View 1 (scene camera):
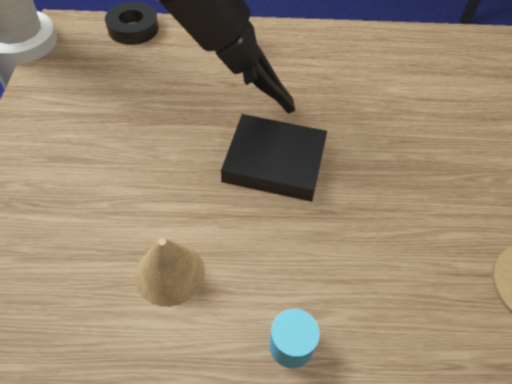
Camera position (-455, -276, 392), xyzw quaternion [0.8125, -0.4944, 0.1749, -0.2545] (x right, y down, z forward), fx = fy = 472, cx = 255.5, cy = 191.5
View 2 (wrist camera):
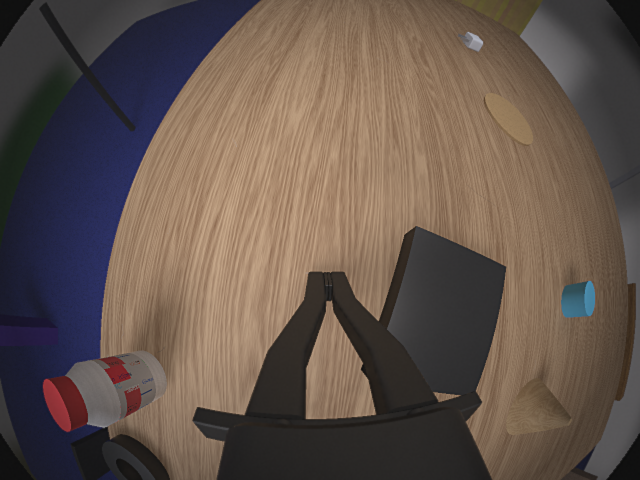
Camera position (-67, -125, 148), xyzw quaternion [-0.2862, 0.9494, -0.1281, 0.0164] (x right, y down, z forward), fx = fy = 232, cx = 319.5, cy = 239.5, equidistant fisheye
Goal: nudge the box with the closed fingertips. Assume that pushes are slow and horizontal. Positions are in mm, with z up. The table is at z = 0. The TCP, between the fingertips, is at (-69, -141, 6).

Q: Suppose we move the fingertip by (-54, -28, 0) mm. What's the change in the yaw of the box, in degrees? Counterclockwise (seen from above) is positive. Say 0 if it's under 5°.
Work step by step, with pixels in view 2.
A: The push goes from (326, 279) to (417, 286).
In view 2, it goes mostly right.
The center of mass is at (444, 318).
The push's line passes above the center of mass.
Pushing right, above the center of mass, turns it clockwise.
Answer: -8
